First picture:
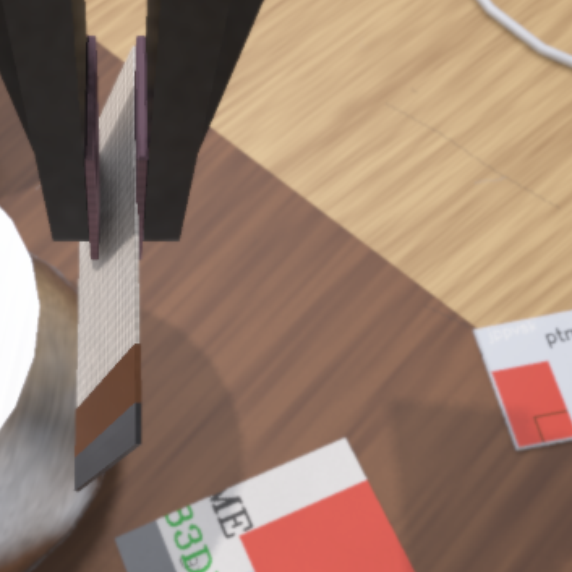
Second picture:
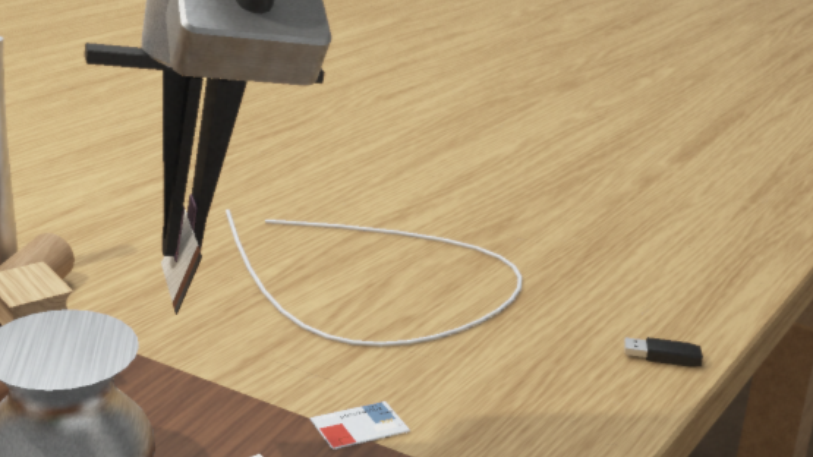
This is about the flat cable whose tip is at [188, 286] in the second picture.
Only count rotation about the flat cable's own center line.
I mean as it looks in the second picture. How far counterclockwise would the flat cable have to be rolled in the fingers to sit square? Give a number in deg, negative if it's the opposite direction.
14

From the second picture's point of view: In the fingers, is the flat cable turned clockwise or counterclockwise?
clockwise
